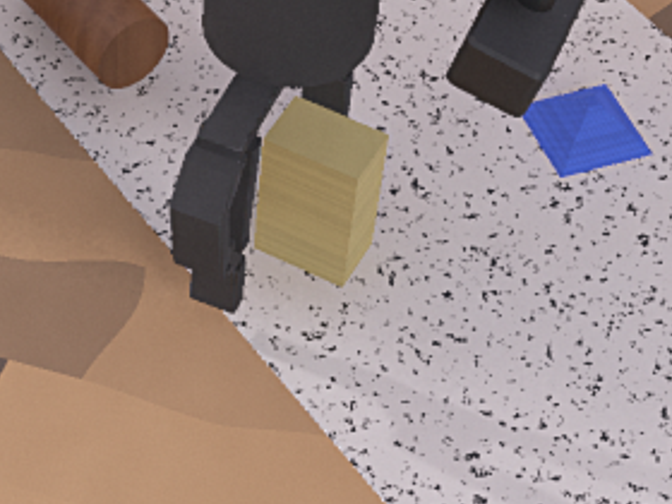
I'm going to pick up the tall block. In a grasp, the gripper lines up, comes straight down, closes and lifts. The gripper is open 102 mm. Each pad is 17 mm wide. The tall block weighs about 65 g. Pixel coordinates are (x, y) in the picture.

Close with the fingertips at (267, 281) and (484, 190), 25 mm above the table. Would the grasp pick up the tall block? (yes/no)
no
